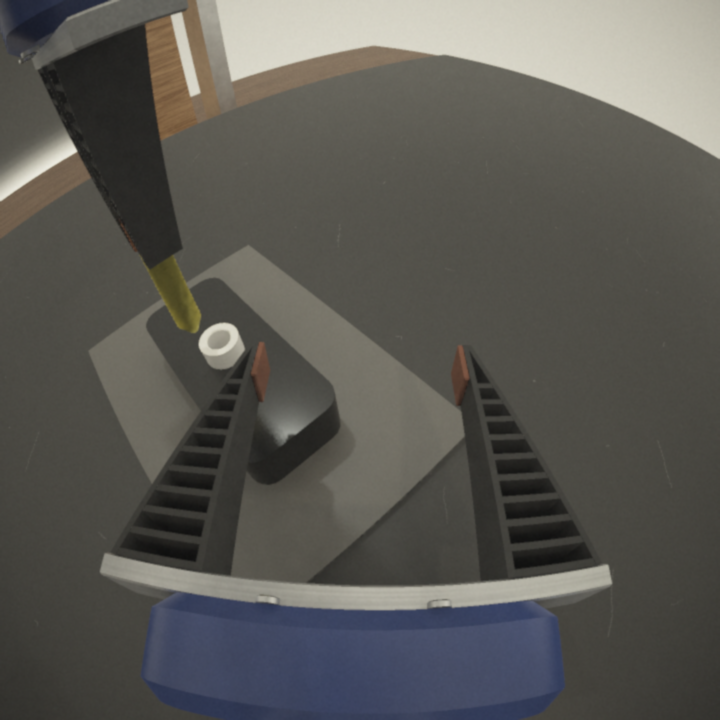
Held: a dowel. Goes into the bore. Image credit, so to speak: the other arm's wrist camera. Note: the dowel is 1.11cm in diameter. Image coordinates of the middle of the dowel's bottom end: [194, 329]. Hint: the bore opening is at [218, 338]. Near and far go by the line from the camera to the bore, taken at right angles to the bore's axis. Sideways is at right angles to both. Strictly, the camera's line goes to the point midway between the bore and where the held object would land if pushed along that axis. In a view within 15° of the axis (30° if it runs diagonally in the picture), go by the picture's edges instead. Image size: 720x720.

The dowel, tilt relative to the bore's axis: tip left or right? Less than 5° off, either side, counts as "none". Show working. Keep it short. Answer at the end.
Tip at [194, 329]
30 mm back along its center line: [167, 277]
If it were straight, that would be at [167, 278]
The difference has a component of 0.1 px left
At about 2.62 px/mm, that's 0.1 / 2.62 = 0.0 mm
Its rear end leans asin(0.0 / 30) = 0° that way
Answer: none
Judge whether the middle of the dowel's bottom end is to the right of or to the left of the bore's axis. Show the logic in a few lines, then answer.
Tip at [194, 329], bore at [218, 338]
Gap along the axis ≈ 10.9 mm
Pushed straight in, it lands at [202, 345]
Its miss has a component of 16.9 px left
Scale that way ≈ 2.21 px/mm
Offset = 16.9 / 2.21 = 7.6 mm
Answer: left
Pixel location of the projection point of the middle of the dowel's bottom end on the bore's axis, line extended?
[210, 322]
